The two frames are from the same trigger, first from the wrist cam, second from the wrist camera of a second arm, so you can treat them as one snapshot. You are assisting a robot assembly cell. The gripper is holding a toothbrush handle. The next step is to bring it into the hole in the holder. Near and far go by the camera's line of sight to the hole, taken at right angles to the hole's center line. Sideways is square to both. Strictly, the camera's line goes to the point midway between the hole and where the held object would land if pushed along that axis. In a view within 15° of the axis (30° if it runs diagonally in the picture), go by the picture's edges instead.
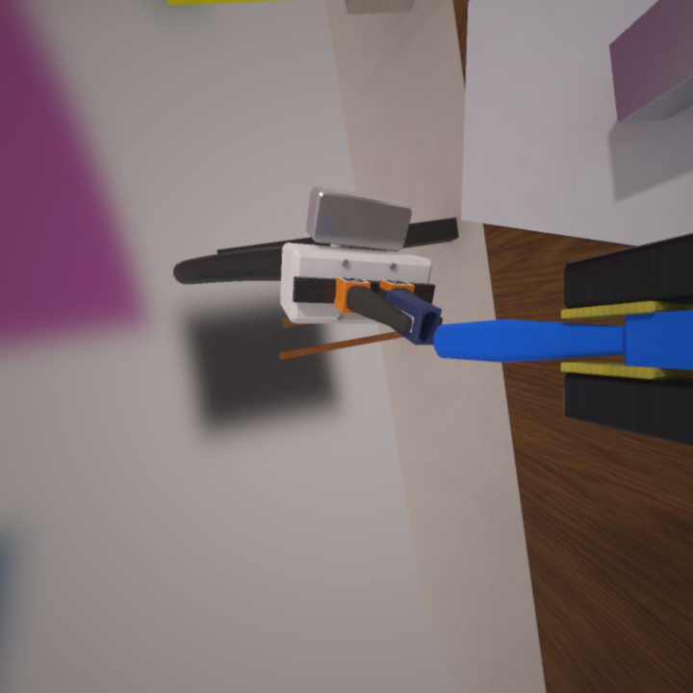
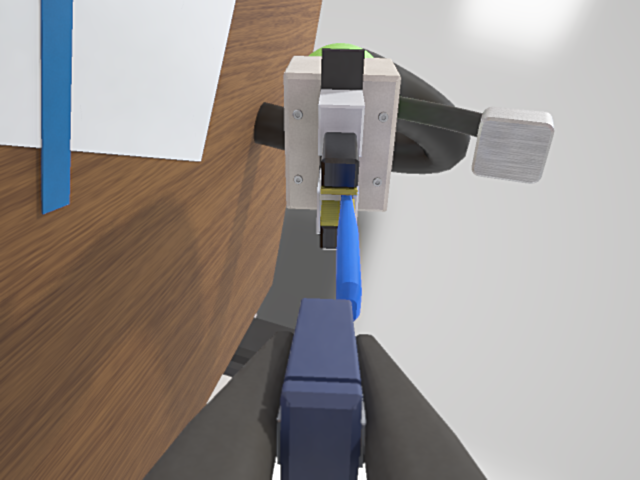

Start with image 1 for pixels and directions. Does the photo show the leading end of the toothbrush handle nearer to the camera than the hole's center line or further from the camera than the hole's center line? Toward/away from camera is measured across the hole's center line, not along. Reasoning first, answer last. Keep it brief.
Image 1: leading end at [438, 341], hole at [428, 327]
Image 2: leading end at [348, 311], hole at [324, 336]
Let g be the gap along the axis, d the offset away from image 1's camera, and s the offset downward in image 1
s ≈ 3.1 mm
In image 1 it looks 6.4 mm out along the axis: 0.58 g + 0.81 d - 0.01 s = 6.4
In image 2 it looks 6.8 mm out along the axis: 0.39 g - 0.41 d - 0.82 s = 6.8
Solving: g = 18.4 mm, d = -5.3 mm
Answer: Nearer

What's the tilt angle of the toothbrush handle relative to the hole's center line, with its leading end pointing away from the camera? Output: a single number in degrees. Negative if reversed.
9

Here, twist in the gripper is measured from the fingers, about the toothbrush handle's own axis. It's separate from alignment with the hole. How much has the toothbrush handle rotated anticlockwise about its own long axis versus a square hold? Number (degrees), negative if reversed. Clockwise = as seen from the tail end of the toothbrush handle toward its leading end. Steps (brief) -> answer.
Across its leading end, its midline runs from [438, 331] to [438, 351]
Square in the fingers, that would run from [438, 331] to [438, 351]
So it's rolled about 0°
Answer: 0

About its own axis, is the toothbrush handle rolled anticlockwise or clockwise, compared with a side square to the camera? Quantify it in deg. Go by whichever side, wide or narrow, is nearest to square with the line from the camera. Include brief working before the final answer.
Across its leading end, its midline runs from [438, 331] to [438, 351]
Square to the camera, that would run from [438, 331] to [438, 351]
So it's rolled about 0°
Answer: 0°

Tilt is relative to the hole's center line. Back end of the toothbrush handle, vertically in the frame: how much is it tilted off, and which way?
18°, up

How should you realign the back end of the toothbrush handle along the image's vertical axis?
Tilt it down

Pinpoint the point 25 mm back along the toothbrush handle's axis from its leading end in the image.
[478, 341]

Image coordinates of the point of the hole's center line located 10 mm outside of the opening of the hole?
[439, 333]

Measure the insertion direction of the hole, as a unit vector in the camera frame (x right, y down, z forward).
[-0.30, -0.35, 0.89]

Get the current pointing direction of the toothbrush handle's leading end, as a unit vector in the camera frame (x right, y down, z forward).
[-0.32, -0.01, 0.95]

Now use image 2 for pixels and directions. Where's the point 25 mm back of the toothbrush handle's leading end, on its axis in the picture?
[347, 260]

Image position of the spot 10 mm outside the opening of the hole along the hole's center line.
[325, 320]

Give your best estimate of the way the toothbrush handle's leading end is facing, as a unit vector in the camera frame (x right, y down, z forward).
[-0.04, 0.51, -0.86]

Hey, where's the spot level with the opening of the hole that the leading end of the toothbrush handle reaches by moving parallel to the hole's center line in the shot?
[351, 339]

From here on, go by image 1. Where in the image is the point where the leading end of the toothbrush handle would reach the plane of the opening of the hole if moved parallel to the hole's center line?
[416, 328]
